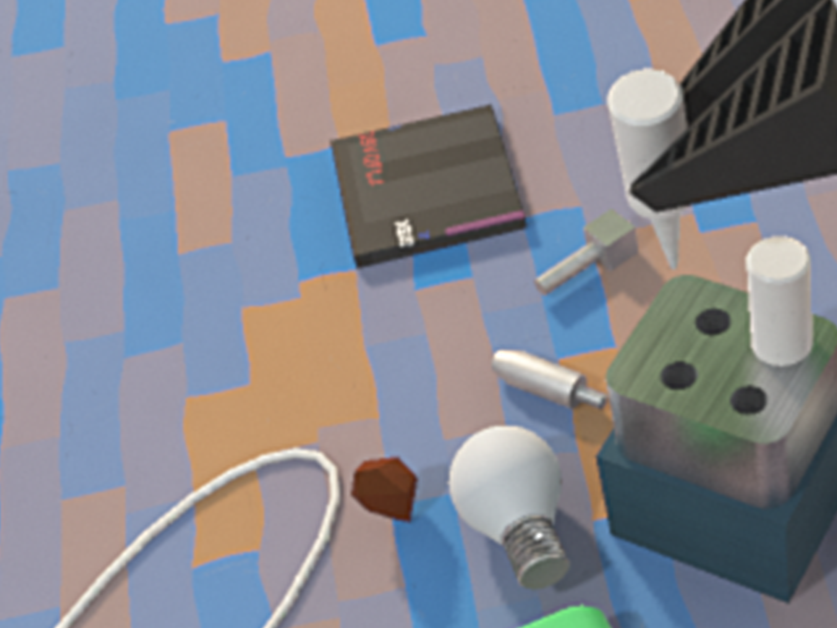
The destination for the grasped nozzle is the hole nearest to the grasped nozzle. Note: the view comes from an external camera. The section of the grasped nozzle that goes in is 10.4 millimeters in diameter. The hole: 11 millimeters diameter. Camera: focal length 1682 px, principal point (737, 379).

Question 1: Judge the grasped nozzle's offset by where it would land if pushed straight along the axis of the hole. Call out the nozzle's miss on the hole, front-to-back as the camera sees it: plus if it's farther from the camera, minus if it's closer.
+1.6 mm

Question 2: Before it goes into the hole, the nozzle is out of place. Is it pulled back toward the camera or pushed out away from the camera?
Pushed out

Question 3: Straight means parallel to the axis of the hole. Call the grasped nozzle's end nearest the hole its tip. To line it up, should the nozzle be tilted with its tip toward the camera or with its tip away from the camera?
Tilt it 6° with its tip toward the camera.

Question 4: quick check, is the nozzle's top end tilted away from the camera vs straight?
no

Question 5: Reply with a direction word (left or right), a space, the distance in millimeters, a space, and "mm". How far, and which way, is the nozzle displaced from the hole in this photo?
right 2.2 mm

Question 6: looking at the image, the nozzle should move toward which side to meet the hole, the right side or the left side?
the left side

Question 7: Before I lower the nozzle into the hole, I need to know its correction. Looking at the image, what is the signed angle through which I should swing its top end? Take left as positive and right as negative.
-2°
